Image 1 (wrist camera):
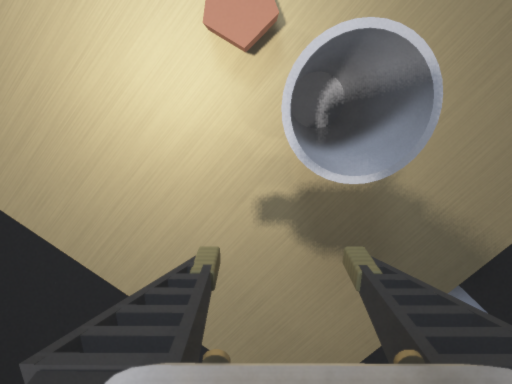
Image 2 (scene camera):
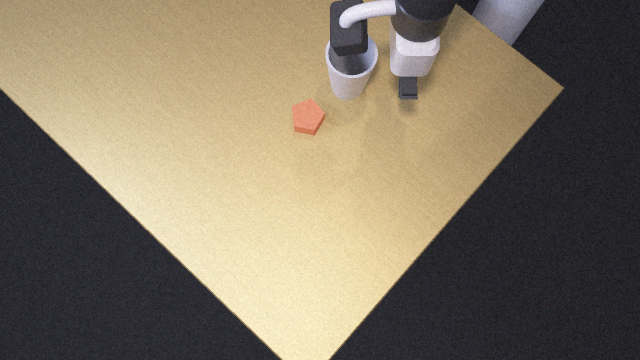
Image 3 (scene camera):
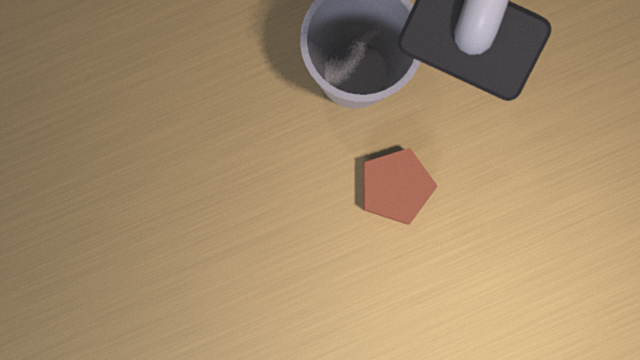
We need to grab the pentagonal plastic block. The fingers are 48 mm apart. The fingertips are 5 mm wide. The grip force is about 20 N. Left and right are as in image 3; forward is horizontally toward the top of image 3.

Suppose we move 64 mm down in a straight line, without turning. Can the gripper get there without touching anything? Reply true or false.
true
